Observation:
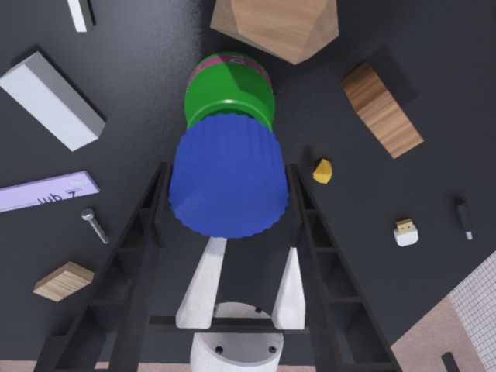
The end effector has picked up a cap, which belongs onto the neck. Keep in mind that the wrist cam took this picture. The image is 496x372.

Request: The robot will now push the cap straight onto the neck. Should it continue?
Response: Yes. It's lined up and straight, so slide it straight on.
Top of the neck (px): (229, 139)
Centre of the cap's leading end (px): (229, 158)
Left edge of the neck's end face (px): (187, 139)
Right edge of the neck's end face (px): (270, 140)
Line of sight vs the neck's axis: 35°
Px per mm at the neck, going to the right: 1.9
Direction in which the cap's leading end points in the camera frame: [-0.04, -0.69, 0.73]
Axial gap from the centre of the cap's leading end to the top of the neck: 16 mm
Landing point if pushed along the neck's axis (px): (229, 139)
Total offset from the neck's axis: 0 mm
